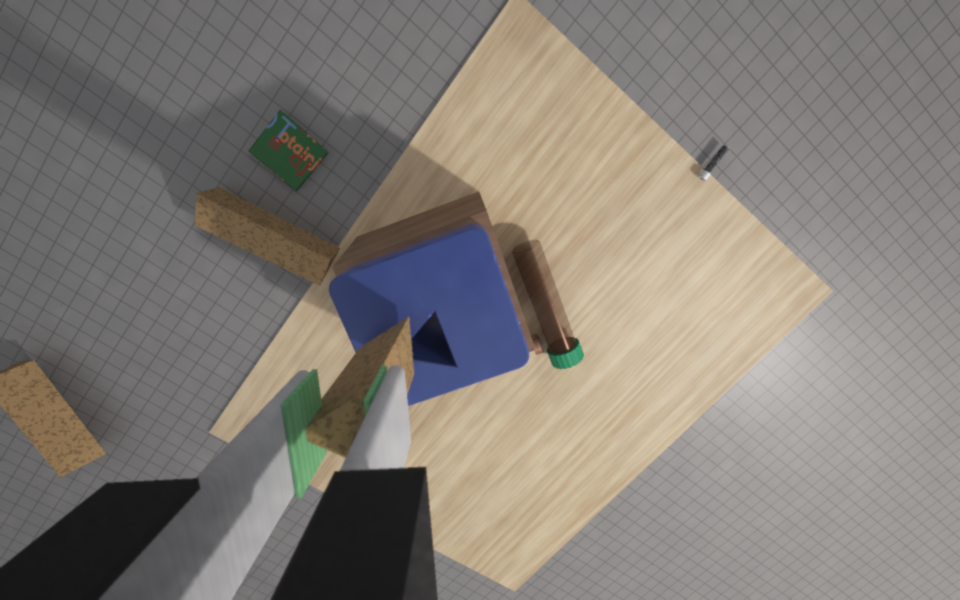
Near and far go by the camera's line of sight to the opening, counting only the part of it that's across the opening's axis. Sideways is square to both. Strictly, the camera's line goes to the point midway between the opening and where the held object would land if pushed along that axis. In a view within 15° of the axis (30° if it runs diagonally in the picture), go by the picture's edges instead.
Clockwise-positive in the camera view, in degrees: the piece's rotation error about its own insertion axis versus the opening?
17°
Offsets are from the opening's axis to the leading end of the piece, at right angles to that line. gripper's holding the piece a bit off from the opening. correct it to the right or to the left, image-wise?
to the right
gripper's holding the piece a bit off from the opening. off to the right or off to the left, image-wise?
to the left
